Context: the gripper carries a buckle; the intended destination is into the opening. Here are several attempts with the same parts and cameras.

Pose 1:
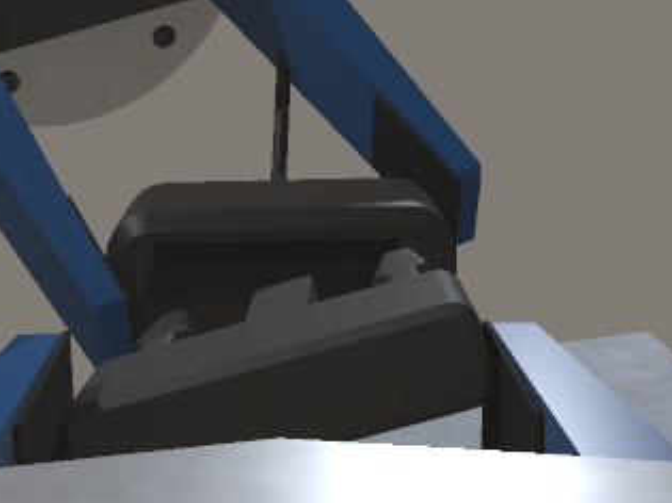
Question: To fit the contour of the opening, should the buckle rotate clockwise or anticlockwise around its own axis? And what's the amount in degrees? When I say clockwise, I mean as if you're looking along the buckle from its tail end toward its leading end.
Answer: 15° clockwise
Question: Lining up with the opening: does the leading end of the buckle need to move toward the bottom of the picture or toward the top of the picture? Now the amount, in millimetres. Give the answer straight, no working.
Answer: 1.9 mm up
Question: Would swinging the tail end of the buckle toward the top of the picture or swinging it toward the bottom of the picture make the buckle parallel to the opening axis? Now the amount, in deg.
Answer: 3° down
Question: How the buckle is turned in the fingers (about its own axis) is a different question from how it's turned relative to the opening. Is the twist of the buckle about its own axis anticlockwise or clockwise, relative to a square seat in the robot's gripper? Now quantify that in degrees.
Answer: 15° anticlockwise
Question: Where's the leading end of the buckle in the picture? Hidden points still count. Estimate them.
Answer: [291, 308]
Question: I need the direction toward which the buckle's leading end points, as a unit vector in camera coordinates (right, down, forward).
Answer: [0.05, -0.08, 1.00]

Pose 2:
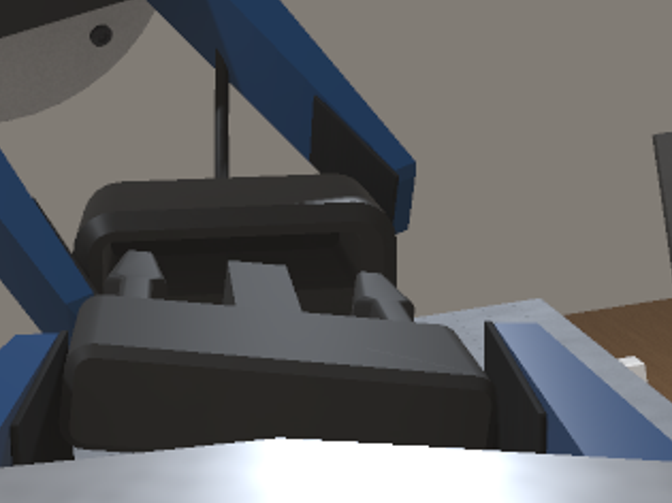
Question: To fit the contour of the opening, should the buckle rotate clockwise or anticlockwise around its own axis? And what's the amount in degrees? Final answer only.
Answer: 8° anticlockwise
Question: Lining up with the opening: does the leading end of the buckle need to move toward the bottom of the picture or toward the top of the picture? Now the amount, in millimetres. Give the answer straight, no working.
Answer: 3.3 mm down
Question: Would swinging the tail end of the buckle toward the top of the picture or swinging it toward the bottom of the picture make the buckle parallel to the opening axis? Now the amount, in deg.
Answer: 0°
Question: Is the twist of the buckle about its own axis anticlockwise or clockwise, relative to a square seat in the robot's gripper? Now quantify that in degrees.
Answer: 8° clockwise
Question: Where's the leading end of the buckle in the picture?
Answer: [253, 289]
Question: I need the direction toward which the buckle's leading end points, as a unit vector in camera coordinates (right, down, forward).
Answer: [-0.08, -0.15, 0.98]

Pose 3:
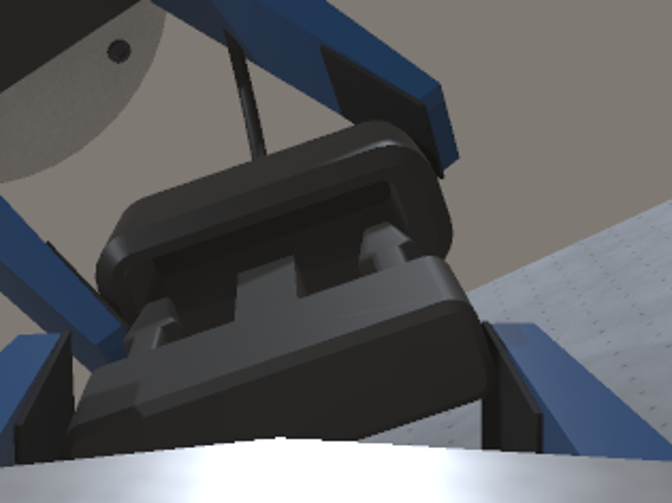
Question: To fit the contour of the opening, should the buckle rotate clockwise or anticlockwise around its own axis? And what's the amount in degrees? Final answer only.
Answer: 0°
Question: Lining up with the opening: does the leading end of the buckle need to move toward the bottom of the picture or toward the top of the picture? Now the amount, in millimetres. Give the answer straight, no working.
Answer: 2.5 mm up
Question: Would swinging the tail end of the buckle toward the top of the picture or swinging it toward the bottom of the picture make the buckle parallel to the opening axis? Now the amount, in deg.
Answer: 0°
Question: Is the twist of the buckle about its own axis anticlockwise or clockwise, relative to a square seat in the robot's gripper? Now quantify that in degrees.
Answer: 18° anticlockwise
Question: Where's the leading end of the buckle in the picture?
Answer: [275, 289]
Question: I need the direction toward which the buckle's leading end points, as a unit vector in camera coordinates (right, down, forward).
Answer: [0.00, -0.15, 0.99]

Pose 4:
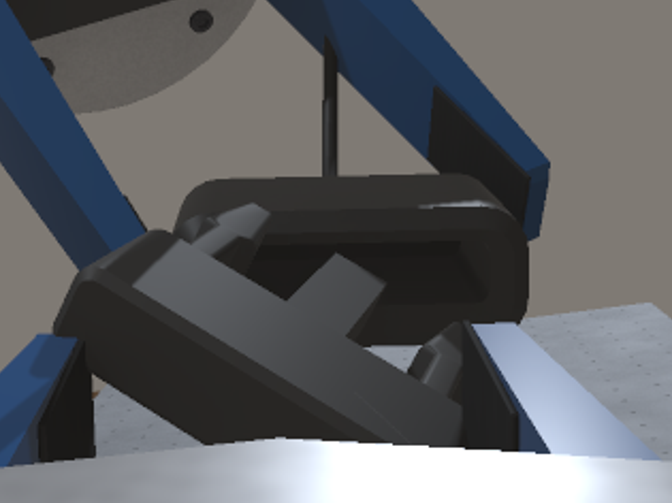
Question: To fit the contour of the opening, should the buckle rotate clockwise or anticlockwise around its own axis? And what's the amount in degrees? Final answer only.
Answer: 28° anticlockwise
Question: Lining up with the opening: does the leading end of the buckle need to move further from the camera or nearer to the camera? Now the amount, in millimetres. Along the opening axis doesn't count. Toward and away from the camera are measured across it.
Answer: 0.0 mm
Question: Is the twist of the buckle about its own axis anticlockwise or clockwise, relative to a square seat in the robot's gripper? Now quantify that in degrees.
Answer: 28° clockwise
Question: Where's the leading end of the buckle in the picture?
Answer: [350, 290]
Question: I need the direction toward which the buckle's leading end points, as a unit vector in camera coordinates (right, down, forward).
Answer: [0.31, -0.16, 0.94]

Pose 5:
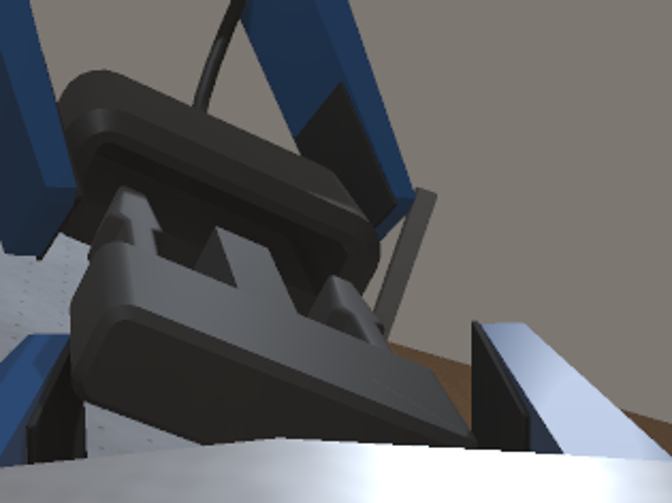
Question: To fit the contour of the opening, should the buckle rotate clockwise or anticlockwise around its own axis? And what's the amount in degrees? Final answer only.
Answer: 0°
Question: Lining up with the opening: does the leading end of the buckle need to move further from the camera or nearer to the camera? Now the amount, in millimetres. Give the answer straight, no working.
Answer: 0.4 mm nearer
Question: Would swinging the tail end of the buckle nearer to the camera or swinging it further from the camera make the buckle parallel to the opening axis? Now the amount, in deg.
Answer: 0°
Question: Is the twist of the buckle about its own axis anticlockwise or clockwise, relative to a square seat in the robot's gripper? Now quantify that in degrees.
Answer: 29° clockwise
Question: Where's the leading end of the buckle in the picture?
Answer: [228, 260]
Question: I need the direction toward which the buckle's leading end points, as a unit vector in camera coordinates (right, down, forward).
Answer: [-0.17, -0.27, 0.95]

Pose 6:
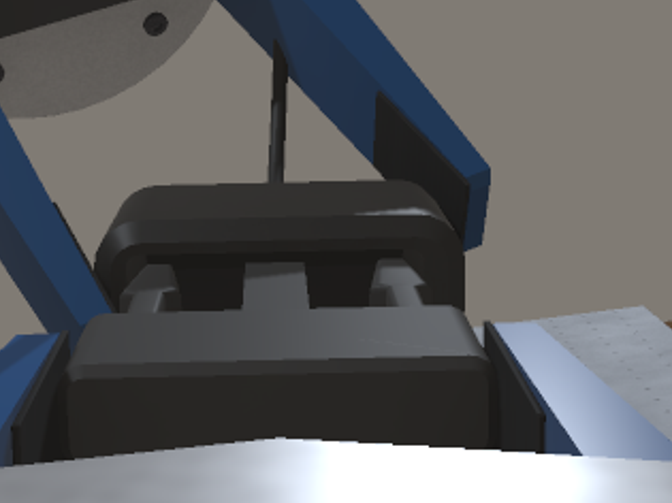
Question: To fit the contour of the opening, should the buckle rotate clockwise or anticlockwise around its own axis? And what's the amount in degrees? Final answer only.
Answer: 0°
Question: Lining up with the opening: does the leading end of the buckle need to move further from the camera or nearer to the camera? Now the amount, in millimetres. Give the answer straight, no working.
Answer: 0.0 mm
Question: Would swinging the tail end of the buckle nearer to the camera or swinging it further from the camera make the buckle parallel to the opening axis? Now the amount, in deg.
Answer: 0°
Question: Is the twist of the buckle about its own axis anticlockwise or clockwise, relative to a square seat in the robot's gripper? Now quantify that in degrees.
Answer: 0°
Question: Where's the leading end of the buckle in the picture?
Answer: [275, 289]
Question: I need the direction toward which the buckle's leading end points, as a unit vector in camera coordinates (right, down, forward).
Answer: [0.00, -0.15, 0.99]

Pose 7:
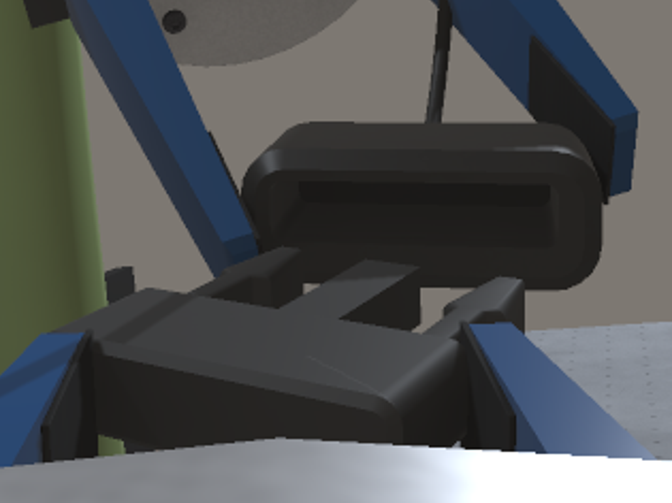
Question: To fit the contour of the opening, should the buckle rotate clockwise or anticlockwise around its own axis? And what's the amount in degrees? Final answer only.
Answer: 0°
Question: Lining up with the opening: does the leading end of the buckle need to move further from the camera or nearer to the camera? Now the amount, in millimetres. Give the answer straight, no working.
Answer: 6.2 mm nearer
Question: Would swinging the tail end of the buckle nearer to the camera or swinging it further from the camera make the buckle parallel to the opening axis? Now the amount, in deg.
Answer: 7° nearer
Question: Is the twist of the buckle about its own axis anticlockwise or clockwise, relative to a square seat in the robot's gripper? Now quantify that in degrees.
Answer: 1° anticlockwise
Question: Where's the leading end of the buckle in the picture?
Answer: [394, 290]
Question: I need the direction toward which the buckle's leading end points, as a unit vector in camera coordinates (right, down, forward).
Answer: [0.52, -0.17, 0.84]

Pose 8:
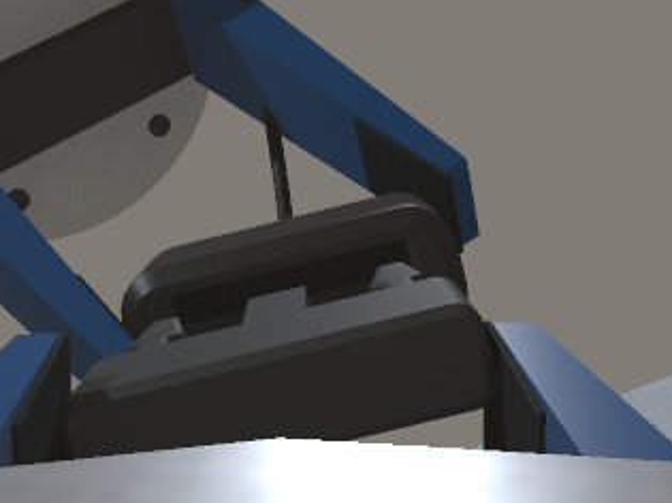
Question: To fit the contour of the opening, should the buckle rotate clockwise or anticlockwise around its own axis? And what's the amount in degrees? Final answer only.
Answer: 0°
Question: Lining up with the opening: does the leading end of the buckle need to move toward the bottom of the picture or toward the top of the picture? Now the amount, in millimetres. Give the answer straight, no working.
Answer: 0.2 mm up
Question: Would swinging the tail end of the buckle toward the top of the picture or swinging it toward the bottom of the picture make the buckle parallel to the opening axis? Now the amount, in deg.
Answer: 0°
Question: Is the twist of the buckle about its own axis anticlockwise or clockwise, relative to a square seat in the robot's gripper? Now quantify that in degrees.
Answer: 13° anticlockwise
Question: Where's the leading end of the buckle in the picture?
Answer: [283, 319]
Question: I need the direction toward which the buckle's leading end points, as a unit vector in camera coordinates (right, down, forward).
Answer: [0.02, -0.04, 1.00]
